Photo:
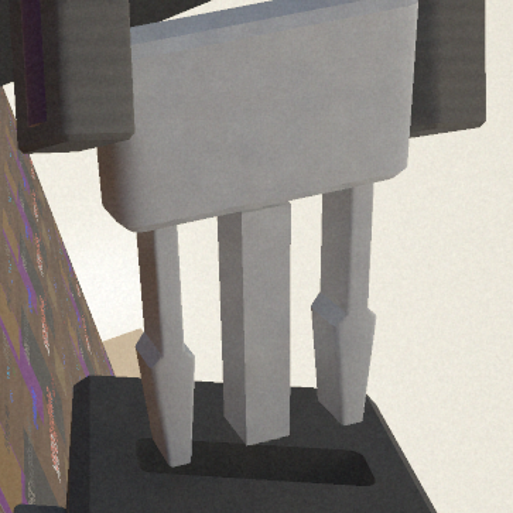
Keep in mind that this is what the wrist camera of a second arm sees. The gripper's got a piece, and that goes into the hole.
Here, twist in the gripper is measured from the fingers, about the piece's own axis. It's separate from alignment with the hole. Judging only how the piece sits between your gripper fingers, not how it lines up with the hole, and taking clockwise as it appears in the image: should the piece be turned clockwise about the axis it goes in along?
No
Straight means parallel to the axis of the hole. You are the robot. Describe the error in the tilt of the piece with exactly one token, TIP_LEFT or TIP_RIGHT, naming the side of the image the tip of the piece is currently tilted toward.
TIP_RIGHT
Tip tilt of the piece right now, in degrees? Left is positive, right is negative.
-8°
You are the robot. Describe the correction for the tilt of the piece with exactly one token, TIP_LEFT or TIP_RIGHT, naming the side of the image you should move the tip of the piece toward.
TIP_LEFT
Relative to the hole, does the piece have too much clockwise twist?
No.
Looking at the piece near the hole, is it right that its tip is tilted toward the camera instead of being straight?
No
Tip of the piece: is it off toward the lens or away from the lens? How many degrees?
Away from the lens, 6°
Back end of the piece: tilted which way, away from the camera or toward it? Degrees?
Toward the camera, 6°
